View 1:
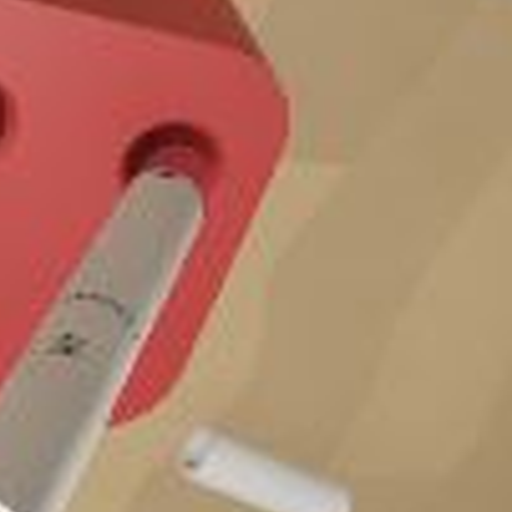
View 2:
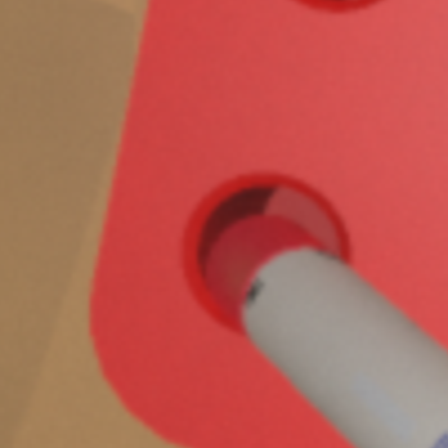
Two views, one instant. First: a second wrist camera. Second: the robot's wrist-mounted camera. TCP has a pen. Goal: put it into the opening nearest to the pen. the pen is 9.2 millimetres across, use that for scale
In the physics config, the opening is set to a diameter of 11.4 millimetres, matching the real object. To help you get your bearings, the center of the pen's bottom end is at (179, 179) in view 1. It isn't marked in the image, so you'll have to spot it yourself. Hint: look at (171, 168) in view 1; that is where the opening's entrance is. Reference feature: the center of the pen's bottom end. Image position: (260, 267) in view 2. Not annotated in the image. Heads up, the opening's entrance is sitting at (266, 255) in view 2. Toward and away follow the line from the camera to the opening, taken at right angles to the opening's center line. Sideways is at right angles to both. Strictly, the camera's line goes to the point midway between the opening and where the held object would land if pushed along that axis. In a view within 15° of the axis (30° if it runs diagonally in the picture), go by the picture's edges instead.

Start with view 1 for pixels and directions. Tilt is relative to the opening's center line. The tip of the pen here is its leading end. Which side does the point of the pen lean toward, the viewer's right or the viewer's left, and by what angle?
The viewer's right, 15.4°

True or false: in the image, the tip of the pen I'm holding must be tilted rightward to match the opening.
False

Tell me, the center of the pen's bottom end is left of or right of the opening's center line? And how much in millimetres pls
Right, 0.3 mm

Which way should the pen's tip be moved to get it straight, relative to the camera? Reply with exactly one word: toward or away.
toward

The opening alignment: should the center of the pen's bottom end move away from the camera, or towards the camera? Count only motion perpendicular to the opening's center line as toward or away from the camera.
Away

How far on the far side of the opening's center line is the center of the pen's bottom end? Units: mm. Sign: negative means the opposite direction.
-0.6
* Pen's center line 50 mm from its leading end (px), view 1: (93, 334)
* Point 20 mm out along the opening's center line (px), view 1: (211, 260)
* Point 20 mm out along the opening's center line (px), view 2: (225, 274)
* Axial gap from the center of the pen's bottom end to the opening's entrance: 3.7 mm
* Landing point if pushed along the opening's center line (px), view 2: (267, 264)
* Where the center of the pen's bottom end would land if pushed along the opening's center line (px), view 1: (172, 163)
